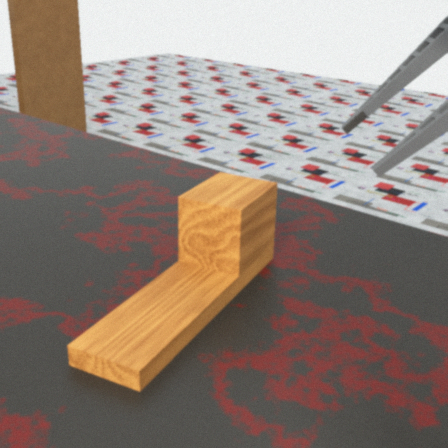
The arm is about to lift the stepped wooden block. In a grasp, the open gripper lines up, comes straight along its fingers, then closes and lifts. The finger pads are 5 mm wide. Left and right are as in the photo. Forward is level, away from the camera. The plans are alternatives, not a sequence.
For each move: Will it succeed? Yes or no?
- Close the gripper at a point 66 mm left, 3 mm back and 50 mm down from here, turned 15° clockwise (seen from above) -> Yes
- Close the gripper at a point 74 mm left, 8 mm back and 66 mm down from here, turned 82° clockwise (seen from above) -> No
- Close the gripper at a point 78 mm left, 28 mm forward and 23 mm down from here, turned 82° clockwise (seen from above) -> No
